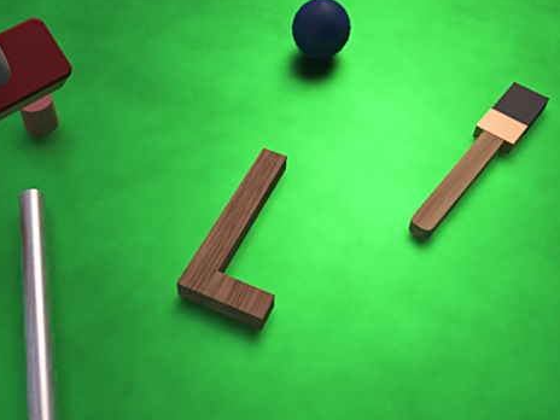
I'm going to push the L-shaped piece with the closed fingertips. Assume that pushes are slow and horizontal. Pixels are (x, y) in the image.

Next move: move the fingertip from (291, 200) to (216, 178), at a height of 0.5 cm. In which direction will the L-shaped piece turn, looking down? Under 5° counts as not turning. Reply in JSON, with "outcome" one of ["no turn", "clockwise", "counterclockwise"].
{"outcome": "counterclockwise"}

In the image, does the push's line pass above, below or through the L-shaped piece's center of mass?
Above it

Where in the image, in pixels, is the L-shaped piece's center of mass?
(236, 239)
